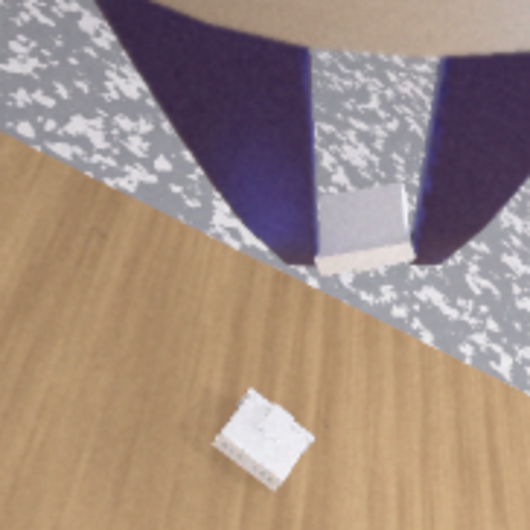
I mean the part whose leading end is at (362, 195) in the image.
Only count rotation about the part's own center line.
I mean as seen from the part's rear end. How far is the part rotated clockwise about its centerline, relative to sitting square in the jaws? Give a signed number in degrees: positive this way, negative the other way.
-14

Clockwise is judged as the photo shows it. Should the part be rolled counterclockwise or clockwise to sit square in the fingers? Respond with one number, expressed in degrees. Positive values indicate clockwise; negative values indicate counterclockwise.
+14
